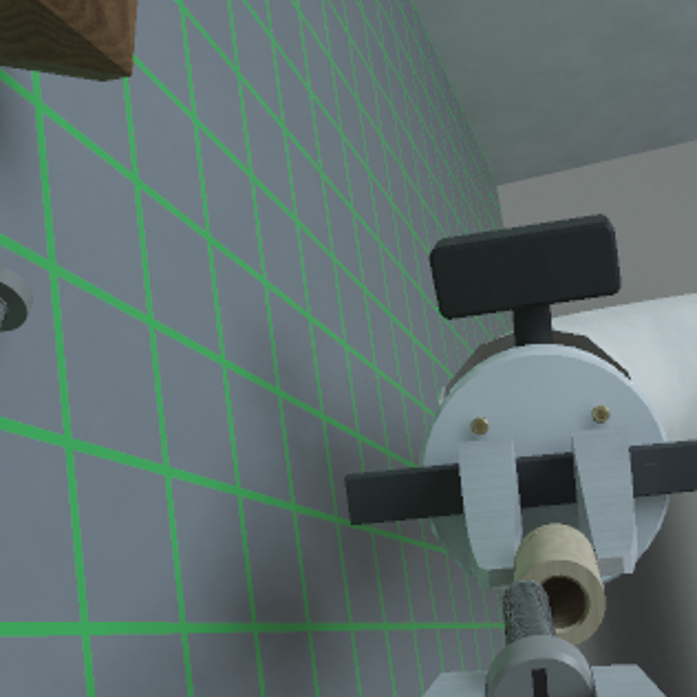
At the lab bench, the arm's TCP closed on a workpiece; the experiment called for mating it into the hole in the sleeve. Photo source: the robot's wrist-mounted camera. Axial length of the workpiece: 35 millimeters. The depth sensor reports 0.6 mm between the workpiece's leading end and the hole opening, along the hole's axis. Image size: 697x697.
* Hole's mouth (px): (559, 604)
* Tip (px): (524, 599)
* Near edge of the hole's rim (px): (558, 578)
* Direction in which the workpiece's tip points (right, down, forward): [-0.10, -0.29, 0.95]
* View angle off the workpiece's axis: 24.0°
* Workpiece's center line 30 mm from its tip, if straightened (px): (524, 665)
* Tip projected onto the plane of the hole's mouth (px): (524, 598)
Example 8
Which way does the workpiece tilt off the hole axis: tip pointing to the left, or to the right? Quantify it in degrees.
Left, 3.6°
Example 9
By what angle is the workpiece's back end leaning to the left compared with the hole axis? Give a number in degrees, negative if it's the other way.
-3.6
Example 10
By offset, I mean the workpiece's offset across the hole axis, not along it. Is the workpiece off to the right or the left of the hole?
It's off to the left.
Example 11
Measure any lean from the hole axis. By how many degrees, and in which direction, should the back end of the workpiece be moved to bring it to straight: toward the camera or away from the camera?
5.7°, toward the camera
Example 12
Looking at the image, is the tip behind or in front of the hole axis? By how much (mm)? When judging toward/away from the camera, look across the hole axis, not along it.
In front, 1.3 mm
